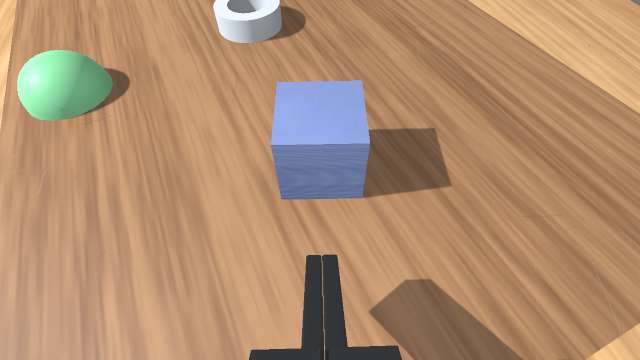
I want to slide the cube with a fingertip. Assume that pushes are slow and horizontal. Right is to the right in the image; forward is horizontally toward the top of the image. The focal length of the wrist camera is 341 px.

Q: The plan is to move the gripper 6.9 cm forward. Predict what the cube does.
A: It slides along with almost no turn.
